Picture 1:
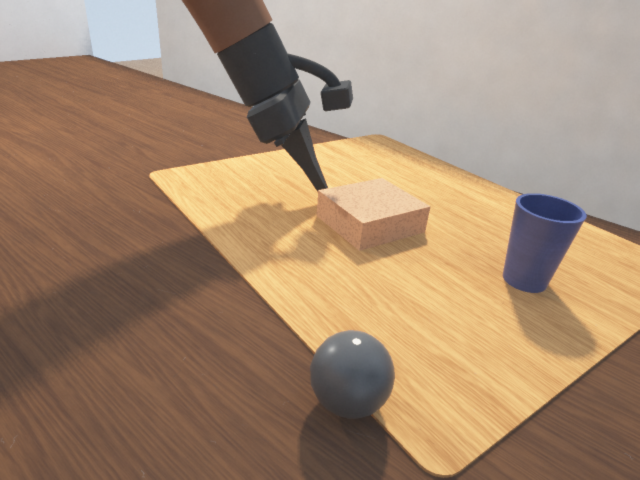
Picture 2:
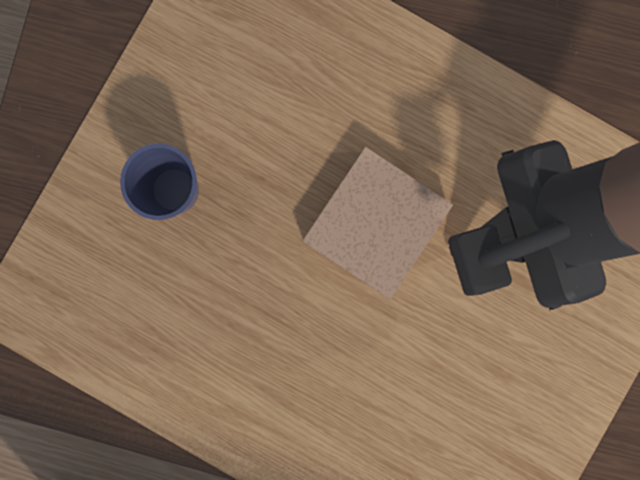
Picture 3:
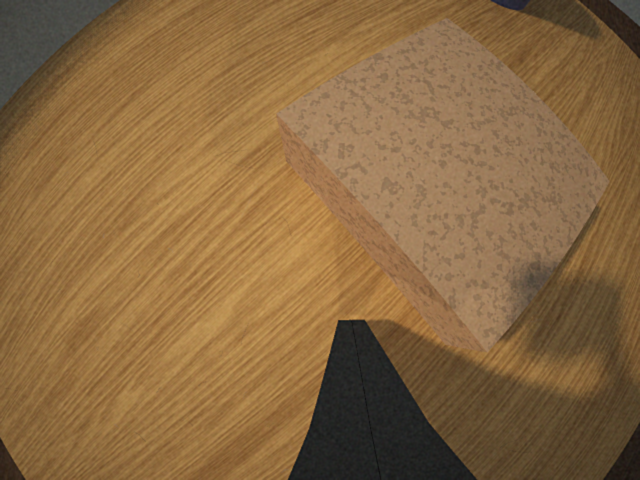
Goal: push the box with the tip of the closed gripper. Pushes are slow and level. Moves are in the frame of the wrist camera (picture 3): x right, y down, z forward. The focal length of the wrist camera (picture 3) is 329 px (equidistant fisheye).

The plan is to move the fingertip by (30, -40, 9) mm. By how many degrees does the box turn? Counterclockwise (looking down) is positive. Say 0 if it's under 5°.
0
